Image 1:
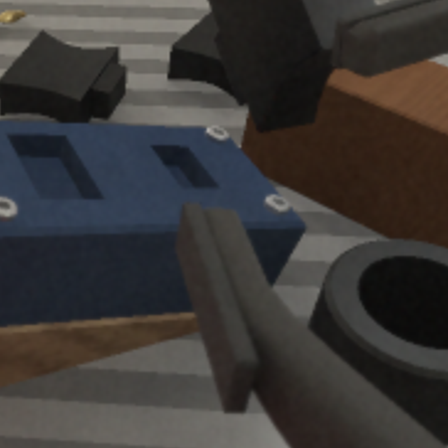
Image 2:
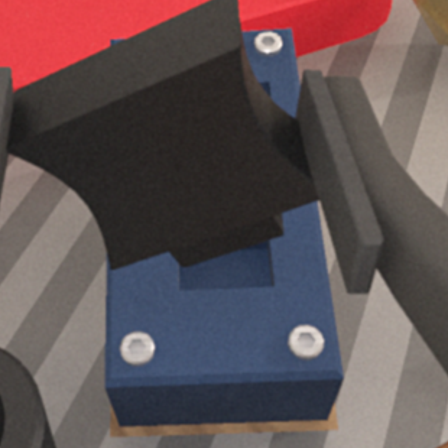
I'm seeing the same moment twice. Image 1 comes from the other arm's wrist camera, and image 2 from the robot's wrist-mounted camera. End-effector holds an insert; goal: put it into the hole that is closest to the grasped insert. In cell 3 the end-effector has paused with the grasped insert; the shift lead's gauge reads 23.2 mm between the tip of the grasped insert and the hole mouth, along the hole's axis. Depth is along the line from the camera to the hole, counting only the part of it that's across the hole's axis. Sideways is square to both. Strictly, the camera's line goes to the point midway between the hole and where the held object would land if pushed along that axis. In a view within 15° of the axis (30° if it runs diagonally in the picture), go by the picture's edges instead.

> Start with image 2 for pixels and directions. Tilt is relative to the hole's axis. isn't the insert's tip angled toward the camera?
yes
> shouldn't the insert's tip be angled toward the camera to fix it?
no
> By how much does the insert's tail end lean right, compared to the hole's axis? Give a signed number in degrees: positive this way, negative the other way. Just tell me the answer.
-27
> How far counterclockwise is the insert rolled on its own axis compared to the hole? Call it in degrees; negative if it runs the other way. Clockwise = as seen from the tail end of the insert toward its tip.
1
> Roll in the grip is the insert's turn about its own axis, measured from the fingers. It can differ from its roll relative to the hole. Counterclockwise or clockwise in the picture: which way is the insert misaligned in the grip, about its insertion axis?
clockwise
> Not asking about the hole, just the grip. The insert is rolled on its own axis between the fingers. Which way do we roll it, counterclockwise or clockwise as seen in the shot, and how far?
Counterclockwise, 5°
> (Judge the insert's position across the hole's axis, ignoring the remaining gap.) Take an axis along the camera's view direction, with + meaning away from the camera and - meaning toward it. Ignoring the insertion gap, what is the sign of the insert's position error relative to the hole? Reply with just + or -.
-
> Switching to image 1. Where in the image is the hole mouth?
[184, 166]
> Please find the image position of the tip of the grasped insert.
[247, 70]
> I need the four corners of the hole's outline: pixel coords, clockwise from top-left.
[149, 145], [187, 146], [220, 188], [181, 188]
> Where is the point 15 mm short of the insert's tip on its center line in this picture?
[277, 24]
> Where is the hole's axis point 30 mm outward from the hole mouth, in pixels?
[239, 39]
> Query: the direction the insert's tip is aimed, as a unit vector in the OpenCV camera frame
[-0.12, 0.33, 0.94]
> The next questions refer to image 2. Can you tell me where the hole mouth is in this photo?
[224, 262]
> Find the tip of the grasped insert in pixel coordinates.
[232, 227]
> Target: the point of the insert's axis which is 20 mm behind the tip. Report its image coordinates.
[164, 135]
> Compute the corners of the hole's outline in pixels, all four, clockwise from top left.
[176, 238], [269, 234], [274, 286], [178, 290]
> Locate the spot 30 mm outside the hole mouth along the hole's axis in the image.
[225, 169]
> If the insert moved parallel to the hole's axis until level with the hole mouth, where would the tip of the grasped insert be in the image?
[231, 292]
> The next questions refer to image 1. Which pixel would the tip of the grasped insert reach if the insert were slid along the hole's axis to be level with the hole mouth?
[204, 164]
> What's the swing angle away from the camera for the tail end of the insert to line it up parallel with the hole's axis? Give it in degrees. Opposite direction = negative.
30
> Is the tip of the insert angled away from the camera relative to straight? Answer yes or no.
yes
